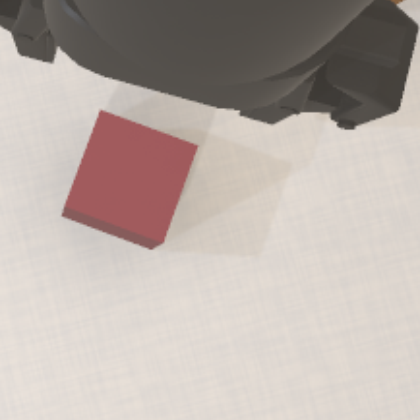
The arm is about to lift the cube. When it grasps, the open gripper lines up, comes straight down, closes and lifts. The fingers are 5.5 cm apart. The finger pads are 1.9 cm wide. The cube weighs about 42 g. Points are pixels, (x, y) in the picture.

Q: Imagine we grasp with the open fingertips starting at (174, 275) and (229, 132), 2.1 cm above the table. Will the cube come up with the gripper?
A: No
